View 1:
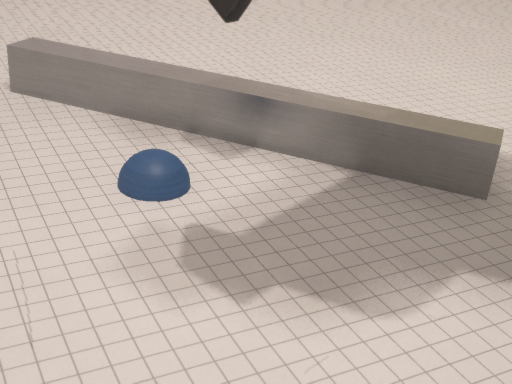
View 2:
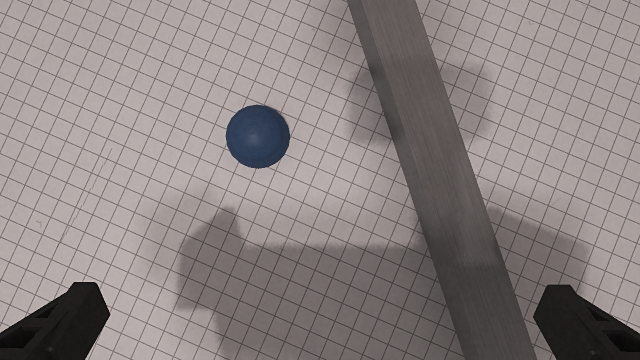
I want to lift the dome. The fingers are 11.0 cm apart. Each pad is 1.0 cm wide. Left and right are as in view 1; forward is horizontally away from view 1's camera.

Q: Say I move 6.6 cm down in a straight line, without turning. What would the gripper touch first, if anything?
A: The solid steel bar
